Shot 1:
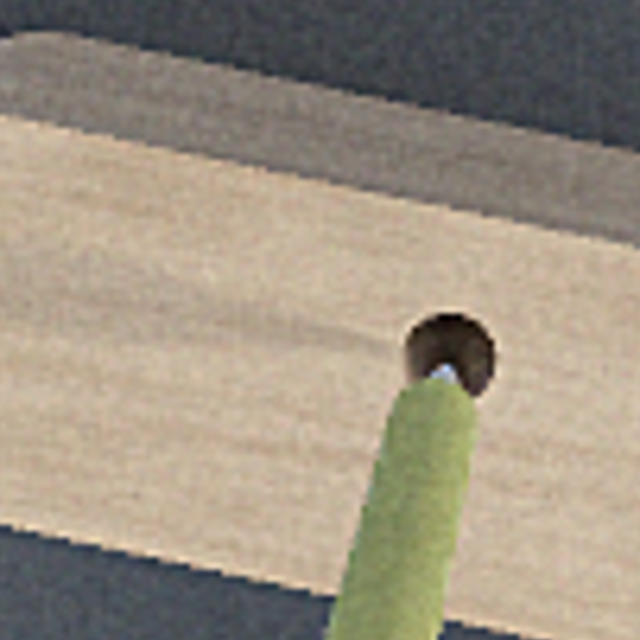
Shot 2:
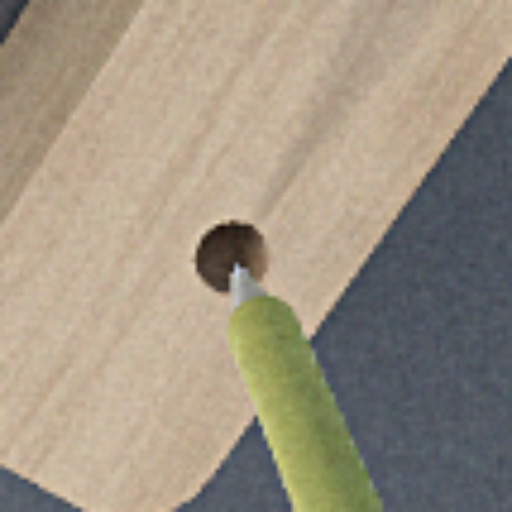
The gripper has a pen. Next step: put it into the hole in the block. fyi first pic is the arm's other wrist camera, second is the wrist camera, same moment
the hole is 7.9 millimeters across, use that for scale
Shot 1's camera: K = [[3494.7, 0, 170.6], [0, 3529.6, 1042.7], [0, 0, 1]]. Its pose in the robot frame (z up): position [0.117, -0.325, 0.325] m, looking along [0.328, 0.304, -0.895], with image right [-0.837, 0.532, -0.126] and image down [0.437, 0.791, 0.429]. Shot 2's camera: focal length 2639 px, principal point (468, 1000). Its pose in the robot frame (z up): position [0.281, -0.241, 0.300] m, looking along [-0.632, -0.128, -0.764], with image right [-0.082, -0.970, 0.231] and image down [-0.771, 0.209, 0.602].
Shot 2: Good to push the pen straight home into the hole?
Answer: Yes. It's lined up and straight, so guide it straight in.
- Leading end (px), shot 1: (446, 368)
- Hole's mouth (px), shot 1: (448, 359)
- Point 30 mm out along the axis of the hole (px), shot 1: (427, 462)
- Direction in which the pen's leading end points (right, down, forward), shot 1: [0.13, -0.43, 0.89]
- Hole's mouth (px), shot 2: (232, 258)
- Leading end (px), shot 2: (236, 268)
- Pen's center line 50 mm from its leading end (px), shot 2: (327, 482)
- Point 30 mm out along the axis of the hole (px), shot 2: (283, 379)
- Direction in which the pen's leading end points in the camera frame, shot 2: [-0.23, -0.59, 0.77]
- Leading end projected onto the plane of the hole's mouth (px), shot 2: (232, 257)
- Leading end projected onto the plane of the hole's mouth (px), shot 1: (448, 360)
